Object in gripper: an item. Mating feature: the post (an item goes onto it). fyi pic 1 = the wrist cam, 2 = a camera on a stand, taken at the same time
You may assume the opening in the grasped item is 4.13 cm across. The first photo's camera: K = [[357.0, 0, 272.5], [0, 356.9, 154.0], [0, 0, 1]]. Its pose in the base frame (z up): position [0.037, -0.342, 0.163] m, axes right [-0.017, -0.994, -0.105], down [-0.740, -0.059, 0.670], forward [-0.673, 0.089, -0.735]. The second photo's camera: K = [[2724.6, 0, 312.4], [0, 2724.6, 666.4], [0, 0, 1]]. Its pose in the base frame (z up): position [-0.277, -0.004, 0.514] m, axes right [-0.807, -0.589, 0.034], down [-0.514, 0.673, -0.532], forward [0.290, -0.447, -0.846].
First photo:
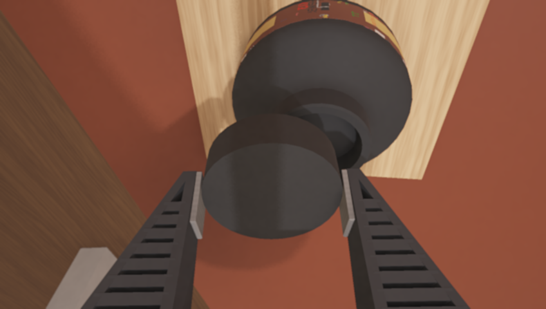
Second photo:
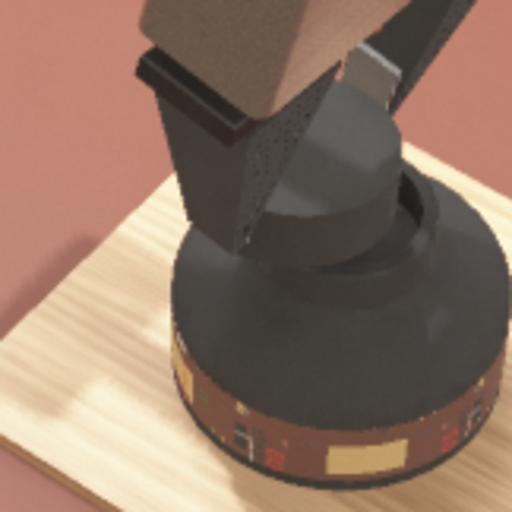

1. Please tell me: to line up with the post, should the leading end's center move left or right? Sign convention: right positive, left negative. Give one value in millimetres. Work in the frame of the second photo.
13
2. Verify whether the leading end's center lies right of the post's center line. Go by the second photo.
no
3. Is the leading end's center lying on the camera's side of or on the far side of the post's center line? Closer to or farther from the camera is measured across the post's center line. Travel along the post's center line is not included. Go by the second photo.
camera's side
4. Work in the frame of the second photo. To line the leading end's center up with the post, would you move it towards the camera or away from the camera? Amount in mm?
12 mm away
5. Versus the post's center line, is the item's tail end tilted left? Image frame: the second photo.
no
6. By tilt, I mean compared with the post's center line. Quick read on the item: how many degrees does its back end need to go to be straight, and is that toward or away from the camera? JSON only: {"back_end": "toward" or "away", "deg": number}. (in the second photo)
{"back_end": "toward", "deg": 6}
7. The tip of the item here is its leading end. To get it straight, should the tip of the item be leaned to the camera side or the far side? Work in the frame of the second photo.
Lean it 6° to the far side.
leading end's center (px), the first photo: [271, 166]
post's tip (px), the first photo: [318, 148]
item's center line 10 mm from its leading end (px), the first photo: [272, 186]
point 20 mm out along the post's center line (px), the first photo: [317, 185]
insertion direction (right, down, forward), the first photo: [0.11, -0.67, 0.73]
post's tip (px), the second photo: [347, 207]
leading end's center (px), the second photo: [290, 195]
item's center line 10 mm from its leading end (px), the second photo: [294, 159]
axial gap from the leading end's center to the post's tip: 16 mm
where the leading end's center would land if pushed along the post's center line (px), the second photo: [288, 243]
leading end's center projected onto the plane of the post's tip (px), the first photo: [276, 137]
